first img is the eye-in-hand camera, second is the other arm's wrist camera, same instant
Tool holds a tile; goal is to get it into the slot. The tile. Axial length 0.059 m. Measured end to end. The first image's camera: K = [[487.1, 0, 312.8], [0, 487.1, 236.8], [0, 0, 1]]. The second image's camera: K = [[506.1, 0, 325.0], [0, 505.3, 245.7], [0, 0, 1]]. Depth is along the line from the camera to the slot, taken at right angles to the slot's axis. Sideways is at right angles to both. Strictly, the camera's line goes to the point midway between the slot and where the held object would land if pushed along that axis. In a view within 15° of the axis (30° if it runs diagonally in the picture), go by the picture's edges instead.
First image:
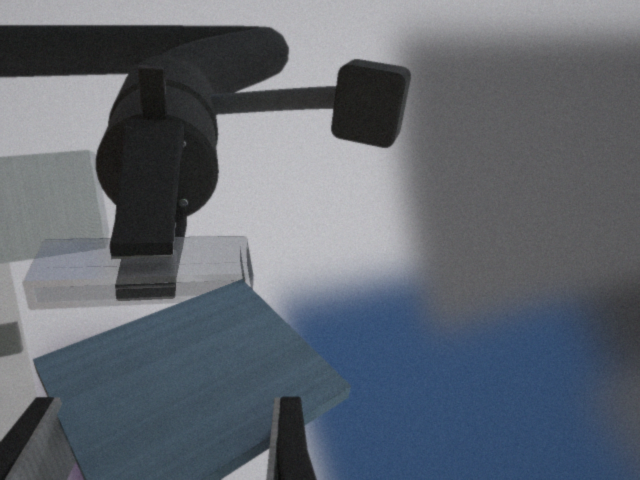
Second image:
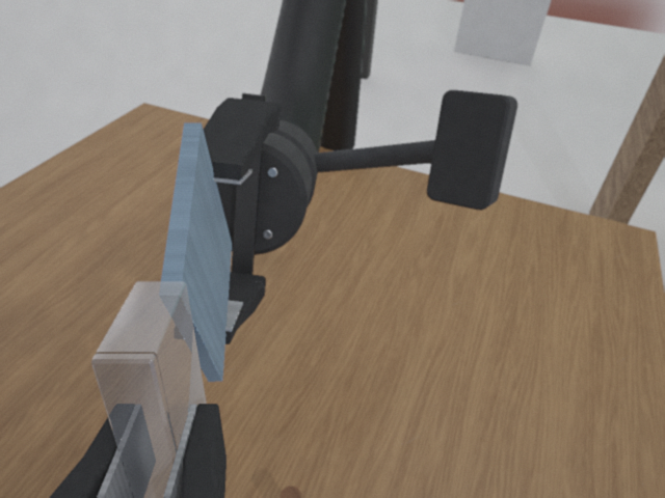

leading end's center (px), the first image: (151, 319)
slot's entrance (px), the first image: (145, 291)
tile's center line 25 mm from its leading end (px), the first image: (187, 368)
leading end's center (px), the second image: (196, 347)
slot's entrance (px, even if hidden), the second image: (183, 395)
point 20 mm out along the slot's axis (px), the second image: (198, 347)
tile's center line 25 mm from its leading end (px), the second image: (203, 274)
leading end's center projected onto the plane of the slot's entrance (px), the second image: (183, 387)
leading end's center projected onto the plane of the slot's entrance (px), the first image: (154, 289)
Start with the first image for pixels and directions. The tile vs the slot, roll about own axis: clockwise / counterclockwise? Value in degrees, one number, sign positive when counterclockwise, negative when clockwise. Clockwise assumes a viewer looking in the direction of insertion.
0.7
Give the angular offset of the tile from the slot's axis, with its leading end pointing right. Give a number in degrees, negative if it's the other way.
-28.0
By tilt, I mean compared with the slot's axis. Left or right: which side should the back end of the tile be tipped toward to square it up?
Left
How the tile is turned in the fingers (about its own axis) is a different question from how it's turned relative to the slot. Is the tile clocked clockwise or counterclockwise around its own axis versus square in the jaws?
clockwise
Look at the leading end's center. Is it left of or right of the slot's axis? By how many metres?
right, 0.003 m
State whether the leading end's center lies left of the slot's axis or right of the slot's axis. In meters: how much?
right, 0.003 m
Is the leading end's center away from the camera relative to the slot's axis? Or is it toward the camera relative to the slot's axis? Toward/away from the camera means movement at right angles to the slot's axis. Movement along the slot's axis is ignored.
toward
